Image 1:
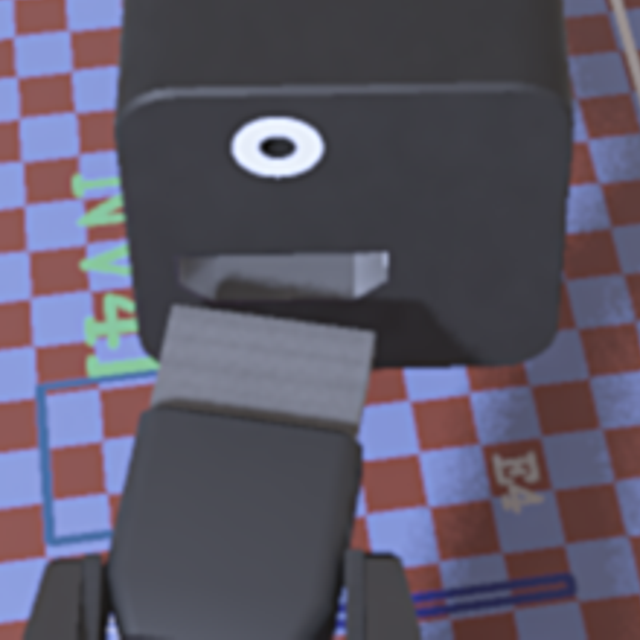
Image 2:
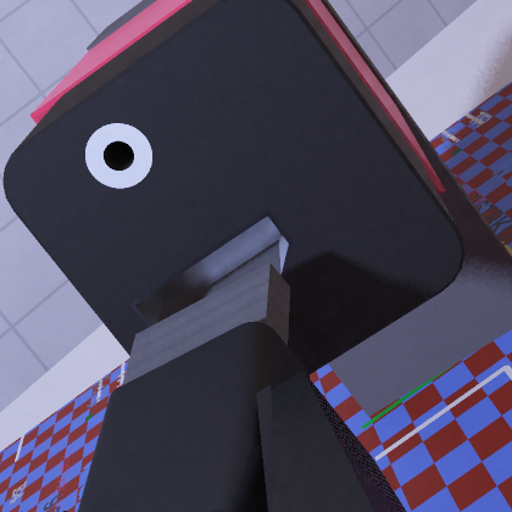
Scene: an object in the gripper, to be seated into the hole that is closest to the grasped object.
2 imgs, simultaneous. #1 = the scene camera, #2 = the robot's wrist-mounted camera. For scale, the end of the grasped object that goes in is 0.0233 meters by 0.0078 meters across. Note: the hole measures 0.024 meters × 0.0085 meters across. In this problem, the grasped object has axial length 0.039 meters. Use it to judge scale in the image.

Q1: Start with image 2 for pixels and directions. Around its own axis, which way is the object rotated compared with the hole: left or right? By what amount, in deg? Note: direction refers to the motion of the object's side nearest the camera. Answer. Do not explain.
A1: 1° right

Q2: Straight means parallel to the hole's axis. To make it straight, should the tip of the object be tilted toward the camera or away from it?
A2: The tip should be tilted 13° away from the camera.

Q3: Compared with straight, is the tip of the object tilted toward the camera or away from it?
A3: The tip is tilted 13° toward the camera.

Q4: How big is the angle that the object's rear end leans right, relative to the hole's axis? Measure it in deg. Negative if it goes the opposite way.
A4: -2

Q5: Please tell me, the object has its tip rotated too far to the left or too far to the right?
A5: Too far to the right.

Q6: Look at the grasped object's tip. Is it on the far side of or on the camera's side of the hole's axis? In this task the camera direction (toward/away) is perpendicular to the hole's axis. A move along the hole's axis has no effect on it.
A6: far side

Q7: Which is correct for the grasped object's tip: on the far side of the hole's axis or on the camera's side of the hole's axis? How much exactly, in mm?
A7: 2.2 mm to the far side

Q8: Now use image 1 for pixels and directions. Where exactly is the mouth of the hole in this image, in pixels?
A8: (283, 277)

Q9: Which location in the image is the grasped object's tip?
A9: (274, 333)

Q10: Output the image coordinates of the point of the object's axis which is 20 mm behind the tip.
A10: (242, 493)

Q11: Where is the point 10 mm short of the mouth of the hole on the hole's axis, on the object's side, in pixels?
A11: (283, 348)

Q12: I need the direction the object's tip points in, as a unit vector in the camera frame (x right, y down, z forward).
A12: [0.14, -0.80, 0.59]

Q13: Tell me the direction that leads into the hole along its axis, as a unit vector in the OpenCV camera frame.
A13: [-0.04, -0.72, 0.70]

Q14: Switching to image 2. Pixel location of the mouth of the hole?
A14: (217, 283)

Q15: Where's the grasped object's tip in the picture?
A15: (217, 318)

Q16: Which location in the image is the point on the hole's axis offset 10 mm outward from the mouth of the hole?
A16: (214, 314)

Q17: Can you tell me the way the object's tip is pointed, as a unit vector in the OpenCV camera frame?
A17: [0.12, -0.41, 0.90]

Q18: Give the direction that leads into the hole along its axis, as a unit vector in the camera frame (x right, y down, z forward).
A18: [0.06, -0.21, 0.98]

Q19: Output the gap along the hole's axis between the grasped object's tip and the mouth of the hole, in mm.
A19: 6.5

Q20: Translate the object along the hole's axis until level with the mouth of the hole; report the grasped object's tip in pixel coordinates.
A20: (219, 297)

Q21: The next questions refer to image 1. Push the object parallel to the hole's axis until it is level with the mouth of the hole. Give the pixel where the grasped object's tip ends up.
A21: (275, 287)

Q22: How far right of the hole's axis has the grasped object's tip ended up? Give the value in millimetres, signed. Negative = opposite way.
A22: -1.0

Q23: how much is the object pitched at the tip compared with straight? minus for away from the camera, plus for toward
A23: +8°

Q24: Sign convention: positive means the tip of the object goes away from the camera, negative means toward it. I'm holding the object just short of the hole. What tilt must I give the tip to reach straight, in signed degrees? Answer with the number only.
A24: 8

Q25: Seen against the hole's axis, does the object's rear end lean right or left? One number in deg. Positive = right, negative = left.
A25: -10
